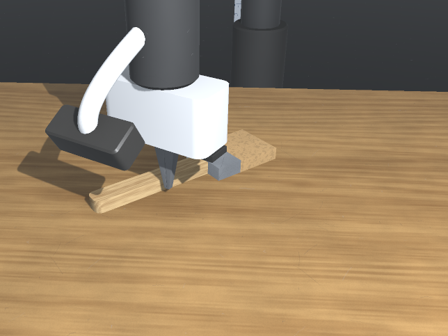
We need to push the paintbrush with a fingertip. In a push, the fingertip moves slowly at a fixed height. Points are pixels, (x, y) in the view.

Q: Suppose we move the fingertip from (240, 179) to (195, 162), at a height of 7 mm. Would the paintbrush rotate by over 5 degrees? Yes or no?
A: No
